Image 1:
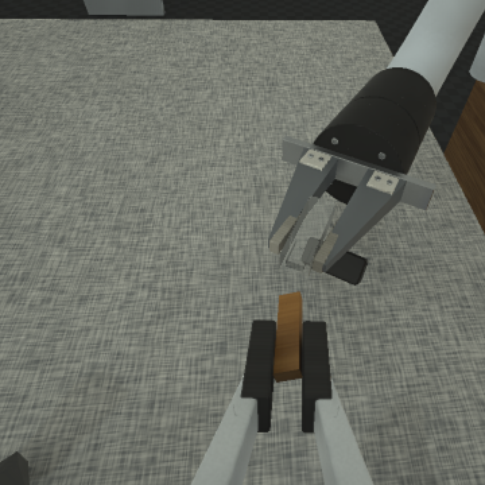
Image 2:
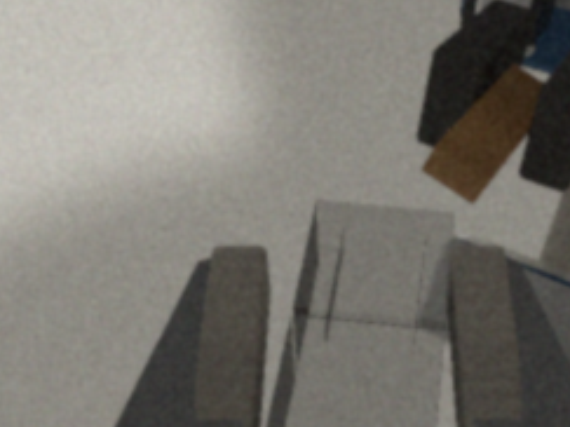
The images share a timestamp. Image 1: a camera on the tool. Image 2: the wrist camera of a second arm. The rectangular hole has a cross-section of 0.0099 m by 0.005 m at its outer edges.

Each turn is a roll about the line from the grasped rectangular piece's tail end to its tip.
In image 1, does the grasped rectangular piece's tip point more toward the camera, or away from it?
Away
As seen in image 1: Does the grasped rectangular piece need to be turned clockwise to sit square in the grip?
Yes
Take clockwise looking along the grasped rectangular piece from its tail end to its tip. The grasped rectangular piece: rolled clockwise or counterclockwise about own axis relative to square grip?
Counterclockwise
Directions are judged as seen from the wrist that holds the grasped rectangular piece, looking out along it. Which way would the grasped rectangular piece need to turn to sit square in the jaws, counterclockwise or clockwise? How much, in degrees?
Clockwise, 16°
